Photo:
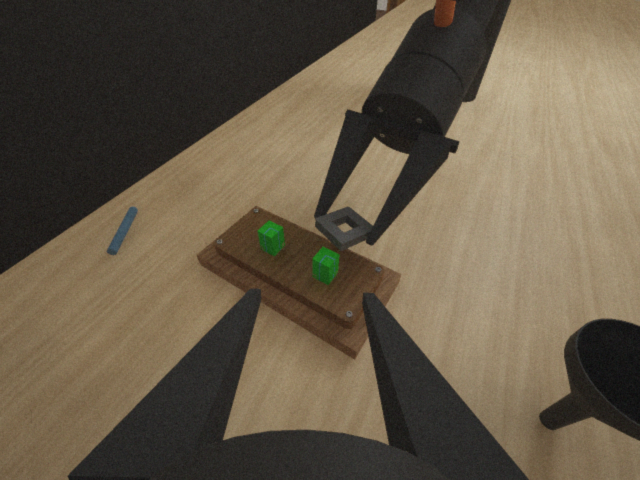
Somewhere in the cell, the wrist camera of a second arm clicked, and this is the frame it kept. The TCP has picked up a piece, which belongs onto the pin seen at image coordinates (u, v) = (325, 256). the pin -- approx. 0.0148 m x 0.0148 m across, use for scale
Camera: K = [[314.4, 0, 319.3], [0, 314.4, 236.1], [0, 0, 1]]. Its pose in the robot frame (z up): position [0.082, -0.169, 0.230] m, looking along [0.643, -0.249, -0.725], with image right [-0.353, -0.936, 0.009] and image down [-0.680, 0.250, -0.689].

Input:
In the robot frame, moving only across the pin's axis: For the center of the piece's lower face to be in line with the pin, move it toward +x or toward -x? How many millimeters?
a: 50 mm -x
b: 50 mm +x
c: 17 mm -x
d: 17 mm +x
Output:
c
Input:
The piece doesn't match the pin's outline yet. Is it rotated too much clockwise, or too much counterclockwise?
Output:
It's rotated too much clockwise.
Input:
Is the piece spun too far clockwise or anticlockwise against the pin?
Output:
clockwise
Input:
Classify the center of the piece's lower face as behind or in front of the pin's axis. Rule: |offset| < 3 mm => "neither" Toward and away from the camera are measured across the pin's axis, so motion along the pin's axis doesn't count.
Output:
Behind
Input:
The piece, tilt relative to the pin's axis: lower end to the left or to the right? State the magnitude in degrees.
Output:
3 degrees left
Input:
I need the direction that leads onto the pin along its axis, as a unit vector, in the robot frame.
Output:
[0.00, 0.00, -1.00]
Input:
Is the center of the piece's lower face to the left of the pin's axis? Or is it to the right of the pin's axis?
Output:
Right
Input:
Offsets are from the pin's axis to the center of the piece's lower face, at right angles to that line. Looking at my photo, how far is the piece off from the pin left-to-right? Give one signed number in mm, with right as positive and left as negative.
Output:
+13 mm
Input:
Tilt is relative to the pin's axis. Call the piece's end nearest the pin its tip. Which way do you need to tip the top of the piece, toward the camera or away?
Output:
toward
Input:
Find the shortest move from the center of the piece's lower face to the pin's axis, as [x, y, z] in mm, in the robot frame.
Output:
[-17.2, 22.4, 0.0]
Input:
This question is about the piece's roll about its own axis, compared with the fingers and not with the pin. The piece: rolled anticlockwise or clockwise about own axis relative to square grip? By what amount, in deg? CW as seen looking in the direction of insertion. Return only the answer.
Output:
22 degrees clockwise
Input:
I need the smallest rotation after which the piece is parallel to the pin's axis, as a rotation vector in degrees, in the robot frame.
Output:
[-6, -4, 0]
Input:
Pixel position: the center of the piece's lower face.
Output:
(344, 231)
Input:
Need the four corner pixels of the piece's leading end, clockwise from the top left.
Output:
(314, 226), (347, 213), (375, 236), (340, 251)
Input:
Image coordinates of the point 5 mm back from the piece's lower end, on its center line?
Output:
(345, 226)
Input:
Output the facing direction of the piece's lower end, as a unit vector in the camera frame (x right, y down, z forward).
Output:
[-0.08, 0.76, 0.65]
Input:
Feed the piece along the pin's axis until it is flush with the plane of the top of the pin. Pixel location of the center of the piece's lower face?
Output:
(344, 233)
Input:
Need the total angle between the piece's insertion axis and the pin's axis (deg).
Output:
7
